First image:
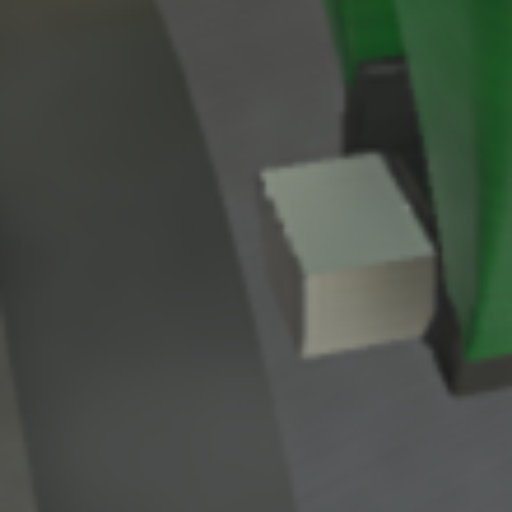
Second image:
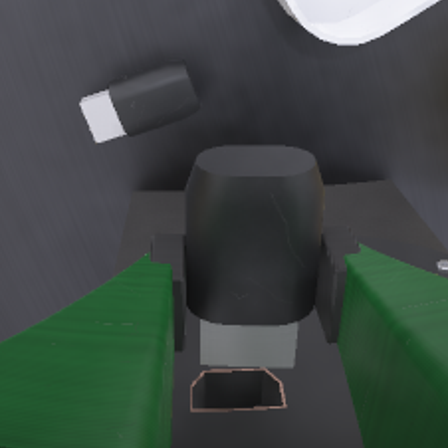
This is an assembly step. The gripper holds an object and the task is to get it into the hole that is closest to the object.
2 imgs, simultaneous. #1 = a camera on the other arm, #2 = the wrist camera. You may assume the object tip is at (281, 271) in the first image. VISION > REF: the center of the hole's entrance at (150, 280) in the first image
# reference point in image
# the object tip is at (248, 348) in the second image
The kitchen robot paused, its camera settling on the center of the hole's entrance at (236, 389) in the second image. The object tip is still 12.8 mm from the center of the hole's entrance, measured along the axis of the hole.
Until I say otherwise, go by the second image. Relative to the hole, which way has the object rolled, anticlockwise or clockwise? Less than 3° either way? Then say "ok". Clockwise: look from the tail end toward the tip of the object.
Clockwise
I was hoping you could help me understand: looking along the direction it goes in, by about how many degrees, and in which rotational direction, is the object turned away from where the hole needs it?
7° clockwise
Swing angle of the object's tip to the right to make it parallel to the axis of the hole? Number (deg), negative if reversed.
0
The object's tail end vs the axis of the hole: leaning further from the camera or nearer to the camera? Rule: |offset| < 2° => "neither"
neither
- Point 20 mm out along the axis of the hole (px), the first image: (344, 246)
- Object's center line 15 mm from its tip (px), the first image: (424, 246)
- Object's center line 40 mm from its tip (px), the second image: (255, 185)
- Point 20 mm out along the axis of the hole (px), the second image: (239, 324)
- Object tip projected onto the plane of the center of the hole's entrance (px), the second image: (245, 389)
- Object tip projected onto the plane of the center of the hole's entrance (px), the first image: (154, 294)
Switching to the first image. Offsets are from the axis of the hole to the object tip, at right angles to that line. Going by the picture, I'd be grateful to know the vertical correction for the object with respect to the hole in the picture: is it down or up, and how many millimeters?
Up, 1.4 mm
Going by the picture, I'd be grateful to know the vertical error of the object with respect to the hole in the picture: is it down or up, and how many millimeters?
Down, 1.4 mm
